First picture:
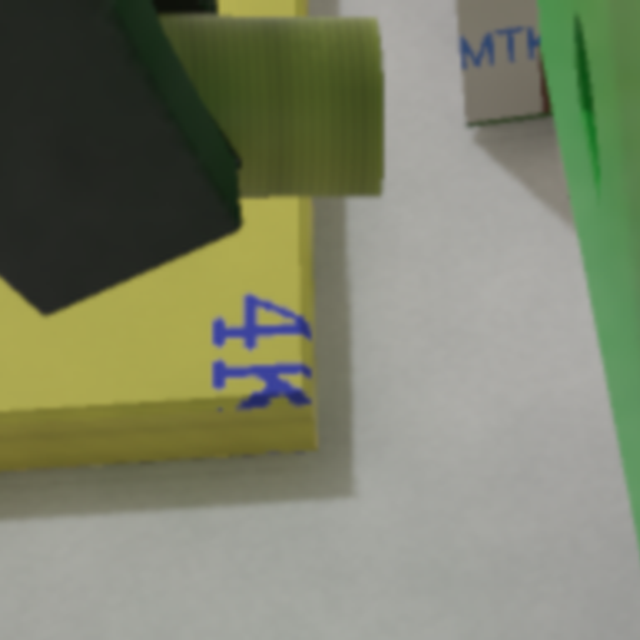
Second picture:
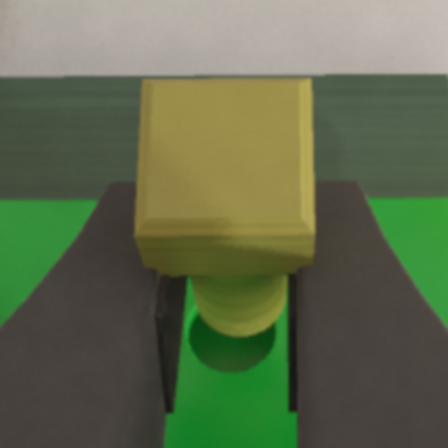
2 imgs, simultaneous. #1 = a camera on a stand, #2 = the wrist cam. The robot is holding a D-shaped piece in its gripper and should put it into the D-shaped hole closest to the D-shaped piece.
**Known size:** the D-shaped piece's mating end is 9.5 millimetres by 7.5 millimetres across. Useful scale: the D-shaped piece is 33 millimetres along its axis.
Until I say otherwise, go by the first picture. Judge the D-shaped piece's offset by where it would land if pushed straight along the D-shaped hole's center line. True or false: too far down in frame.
False
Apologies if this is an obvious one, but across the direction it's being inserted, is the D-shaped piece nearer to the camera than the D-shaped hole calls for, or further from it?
further
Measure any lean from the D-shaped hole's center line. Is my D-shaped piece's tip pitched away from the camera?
Yes.
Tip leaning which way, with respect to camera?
Away from the camera.
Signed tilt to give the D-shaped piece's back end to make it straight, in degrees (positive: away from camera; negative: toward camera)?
+3.7°
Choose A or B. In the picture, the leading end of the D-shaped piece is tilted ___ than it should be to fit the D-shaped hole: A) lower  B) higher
A
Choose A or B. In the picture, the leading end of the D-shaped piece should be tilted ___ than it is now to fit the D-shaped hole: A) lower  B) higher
B
